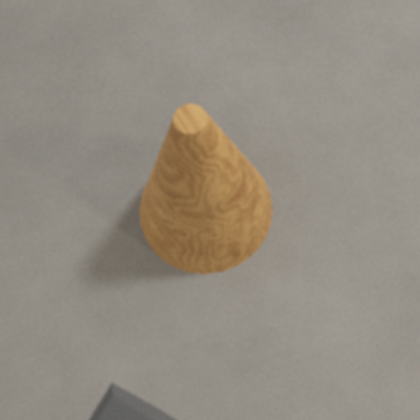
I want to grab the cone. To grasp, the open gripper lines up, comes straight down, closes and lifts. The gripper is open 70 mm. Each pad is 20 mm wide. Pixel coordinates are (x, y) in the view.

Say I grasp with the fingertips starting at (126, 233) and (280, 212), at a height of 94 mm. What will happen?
The fingers miss it, and close on air.
